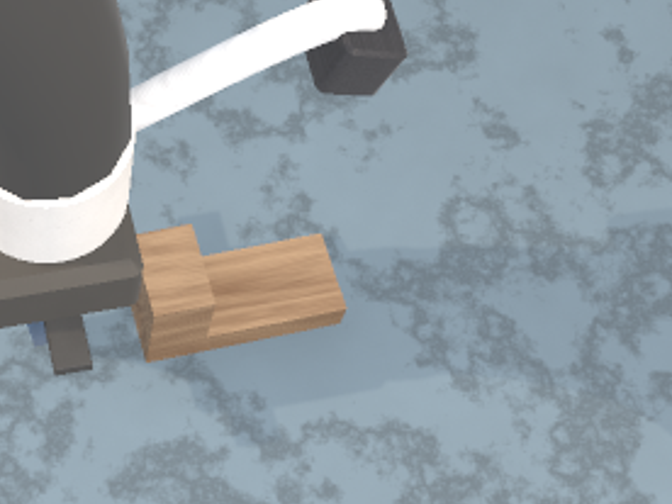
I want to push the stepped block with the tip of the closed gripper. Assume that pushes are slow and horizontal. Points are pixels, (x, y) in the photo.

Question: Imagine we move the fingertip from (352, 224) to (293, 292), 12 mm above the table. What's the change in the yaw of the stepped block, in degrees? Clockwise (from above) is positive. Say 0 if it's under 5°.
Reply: 12
